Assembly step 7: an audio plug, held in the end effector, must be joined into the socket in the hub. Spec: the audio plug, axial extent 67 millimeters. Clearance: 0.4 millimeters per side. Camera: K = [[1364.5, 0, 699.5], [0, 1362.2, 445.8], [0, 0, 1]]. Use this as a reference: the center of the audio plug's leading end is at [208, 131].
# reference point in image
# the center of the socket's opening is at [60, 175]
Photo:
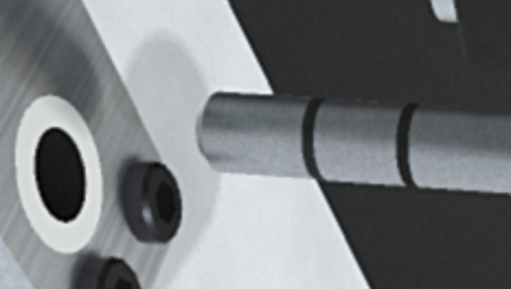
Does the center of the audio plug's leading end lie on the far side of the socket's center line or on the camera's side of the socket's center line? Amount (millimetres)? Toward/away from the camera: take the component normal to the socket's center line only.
Far side, 8.5 mm
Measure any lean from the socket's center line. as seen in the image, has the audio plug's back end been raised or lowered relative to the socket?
it's been lowered.
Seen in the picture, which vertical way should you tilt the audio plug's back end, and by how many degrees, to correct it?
Up, 5°
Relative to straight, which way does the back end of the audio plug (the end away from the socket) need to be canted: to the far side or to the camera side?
Far side
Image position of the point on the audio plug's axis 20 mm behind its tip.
[452, 147]
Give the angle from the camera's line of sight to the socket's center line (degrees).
60°
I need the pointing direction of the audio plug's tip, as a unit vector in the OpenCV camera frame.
[-0.99, -0.09, 0.11]
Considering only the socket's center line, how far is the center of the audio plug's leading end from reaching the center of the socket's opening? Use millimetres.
8.0 mm
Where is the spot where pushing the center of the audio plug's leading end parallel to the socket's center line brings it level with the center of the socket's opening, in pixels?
[113, 134]
